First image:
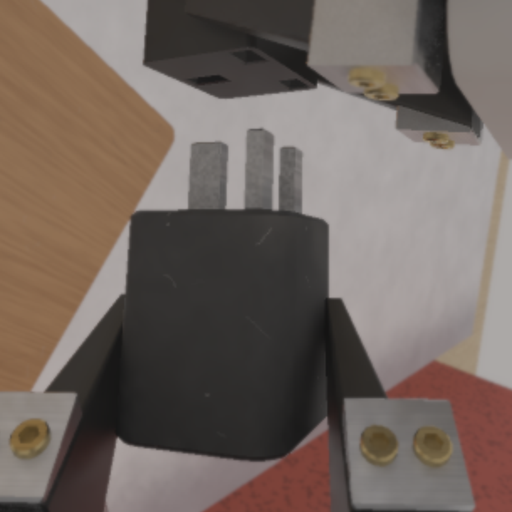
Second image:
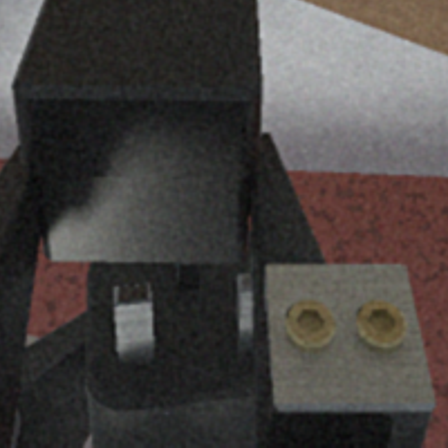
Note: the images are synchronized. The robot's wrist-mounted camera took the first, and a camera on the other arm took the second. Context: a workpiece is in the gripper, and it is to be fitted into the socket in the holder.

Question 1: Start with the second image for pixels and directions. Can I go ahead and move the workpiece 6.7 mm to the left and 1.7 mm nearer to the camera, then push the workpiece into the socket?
Not yet. Twist the workpiece 8 deg anticlockwise, as seen from its back end. Then make that move, and slide it straight in.
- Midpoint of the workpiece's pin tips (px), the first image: (238, 142)
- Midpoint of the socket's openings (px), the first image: (234, 76)
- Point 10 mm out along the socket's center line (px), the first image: (233, 119)
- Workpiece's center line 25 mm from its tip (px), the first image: (235, 249)
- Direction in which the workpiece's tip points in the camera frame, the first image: [0.02, -0.98, 0.21]
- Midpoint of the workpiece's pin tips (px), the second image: (189, 243)
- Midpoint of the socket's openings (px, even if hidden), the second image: (151, 196)
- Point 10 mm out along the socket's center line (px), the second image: (153, 237)
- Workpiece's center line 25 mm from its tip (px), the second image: (191, 333)
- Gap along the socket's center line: 13.9 mm
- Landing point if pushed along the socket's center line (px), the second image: (189, 187)
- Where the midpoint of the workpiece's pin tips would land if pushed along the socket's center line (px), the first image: (240, 85)
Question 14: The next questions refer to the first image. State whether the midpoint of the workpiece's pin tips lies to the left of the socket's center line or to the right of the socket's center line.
Right
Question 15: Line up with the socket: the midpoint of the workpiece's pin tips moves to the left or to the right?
Left
